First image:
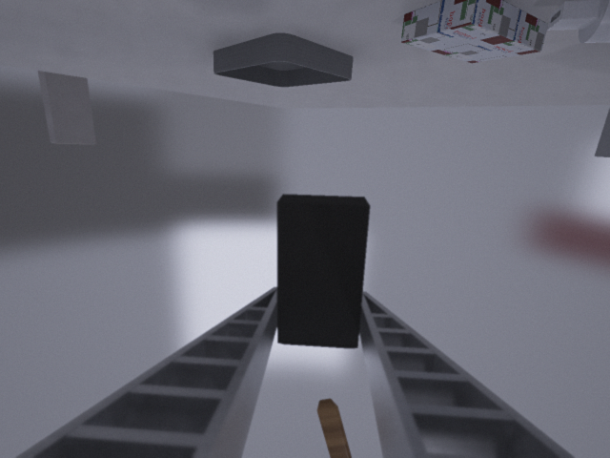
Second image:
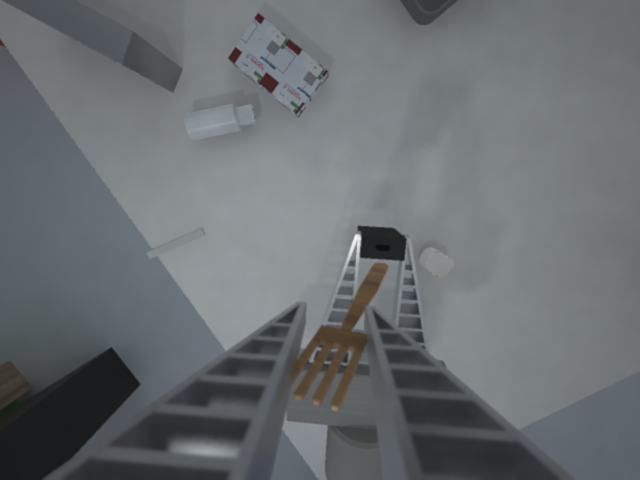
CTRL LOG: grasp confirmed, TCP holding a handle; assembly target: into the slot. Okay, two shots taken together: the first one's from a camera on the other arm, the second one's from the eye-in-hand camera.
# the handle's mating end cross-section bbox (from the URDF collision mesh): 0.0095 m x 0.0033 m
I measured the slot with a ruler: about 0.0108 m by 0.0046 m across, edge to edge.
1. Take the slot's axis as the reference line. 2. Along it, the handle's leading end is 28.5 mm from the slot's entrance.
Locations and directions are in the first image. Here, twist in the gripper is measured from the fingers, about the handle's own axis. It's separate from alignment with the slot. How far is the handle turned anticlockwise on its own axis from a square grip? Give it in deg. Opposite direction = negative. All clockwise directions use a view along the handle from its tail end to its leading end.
1
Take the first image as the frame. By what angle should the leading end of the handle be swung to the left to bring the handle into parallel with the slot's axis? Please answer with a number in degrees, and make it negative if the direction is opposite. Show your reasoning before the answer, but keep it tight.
Leading end at (325, 400)
20 mm back along its center line: (335, 439)
If it were straight, that would be at (323, 435)
The difference has a component of 12.5 px to the right
At about 2.24 px/mm, that's 12.5 / 2.24 = 5.6 mm
Its tail end leans asin(5.6 / 20) = 16° that way, so its leading end points to the left
Answer: -16
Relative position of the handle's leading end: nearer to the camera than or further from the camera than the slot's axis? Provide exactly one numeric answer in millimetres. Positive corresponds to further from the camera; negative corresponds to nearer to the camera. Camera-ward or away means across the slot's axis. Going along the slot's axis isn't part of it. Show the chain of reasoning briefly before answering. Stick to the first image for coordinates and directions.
The first image: leading end at (325, 400), slot at (318, 336)
The second image: leading end at (381, 264), slot at (383, 247)
Let g be the gap along the axis, d the offset away from the first image's camera, and s the offset to the right in the first image
s ≈ 4.0 mm
In the first image it looks 26.0 mm out along the axis: 0.81 g - 0.59 d + 0.01 s = 26.0
In the second image it looks 8.3 mm out along the axis: 0.23 g - 0.79 d - 0.56 s = 8.3
Solving: g = 28.3 mm, d = -5.1 mm
Answer: -5.1
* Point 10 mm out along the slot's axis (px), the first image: (318, 356)
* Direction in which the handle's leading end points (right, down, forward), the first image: [-0.25, -0.95, -0.18]
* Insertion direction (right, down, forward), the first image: [0.02, -0.96, -0.29]
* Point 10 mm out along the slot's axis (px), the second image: (384, 250)
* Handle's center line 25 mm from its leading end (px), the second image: (374, 278)
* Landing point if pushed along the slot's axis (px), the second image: (376, 254)
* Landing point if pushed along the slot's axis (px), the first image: (328, 345)
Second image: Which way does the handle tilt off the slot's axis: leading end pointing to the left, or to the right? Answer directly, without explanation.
Right
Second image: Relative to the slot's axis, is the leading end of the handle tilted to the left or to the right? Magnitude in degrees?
Right, 16°
